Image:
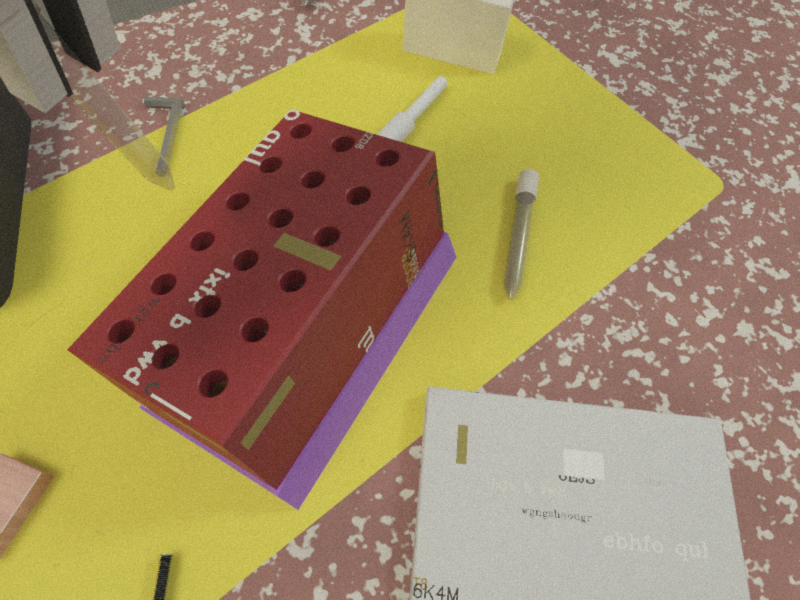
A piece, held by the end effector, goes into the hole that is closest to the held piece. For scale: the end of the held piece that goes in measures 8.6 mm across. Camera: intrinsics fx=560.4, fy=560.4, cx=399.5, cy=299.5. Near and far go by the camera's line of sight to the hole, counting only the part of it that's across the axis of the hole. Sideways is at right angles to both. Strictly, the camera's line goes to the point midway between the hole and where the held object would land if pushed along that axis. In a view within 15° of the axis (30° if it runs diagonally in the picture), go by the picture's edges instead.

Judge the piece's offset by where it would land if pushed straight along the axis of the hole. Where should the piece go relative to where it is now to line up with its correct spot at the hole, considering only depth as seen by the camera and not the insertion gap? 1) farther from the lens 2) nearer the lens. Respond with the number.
1
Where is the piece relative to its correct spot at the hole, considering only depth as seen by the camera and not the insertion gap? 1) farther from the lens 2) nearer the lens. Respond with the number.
2
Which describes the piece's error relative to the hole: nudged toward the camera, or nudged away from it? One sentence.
It's nudged toward the camera.
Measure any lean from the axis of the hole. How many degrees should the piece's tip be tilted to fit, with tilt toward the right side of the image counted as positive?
-7°
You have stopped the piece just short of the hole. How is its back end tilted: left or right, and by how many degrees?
Left, 7°
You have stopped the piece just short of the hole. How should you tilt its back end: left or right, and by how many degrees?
Right, 7°
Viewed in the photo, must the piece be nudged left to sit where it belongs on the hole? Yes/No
Yes
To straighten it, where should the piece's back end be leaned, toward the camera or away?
It should be leaned toward the camera.
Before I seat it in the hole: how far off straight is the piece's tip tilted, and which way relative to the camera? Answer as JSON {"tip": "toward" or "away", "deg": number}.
{"tip": "toward", "deg": 6}
